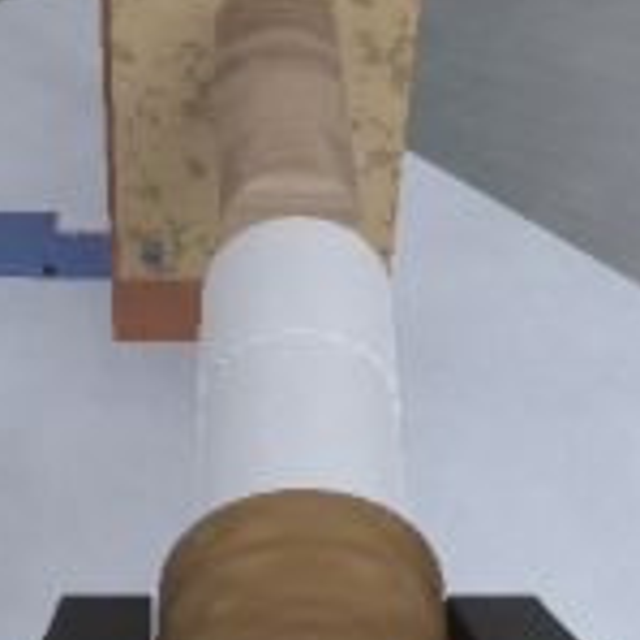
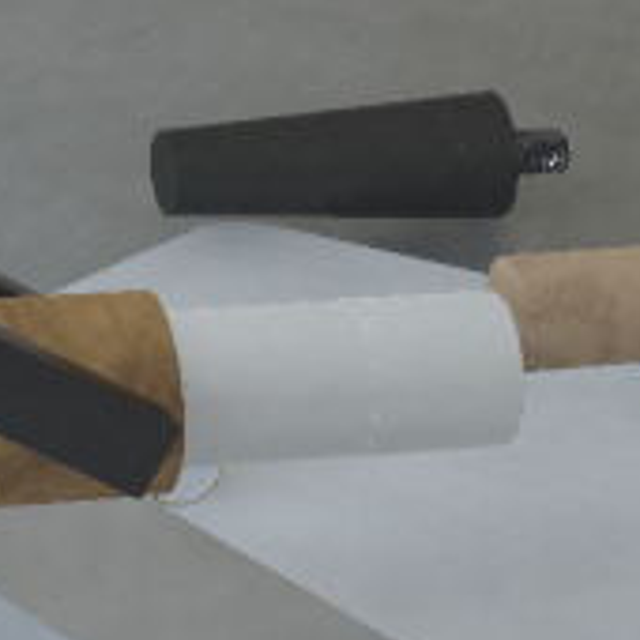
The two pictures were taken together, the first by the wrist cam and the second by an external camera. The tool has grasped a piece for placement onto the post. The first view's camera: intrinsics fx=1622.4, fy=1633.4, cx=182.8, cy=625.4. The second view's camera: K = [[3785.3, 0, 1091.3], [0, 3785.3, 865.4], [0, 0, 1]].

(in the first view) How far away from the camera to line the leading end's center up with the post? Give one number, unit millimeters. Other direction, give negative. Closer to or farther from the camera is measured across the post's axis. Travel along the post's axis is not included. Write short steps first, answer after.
The first view: leading end at [295, 296], post at [291, 233]
The second view: leading end at [497, 369], post at [507, 315]
Let g be the gap along the axis, d the offset away from the first view's camera, and s the offset to the right in the first view
s ≈ -0.1 mm
In the first view it looks 7.7 mm out along the axis: 0.55 g + 0.83 d = 7.7
In the second view it looks 2.2 mm out along the axis: 0.93 g + 0.09 d - 0.36 s = 2.2
Solving: g = 1.5 mm, d = 8.3 mm
Final answer: -8.3
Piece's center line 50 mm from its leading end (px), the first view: [300, 580]
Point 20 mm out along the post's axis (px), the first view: [299, 333]
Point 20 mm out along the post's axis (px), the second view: [380, 324]
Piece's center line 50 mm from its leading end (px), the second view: [170, 391]
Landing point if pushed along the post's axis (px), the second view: [507, 368]
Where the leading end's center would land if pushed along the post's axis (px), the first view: [294, 289]
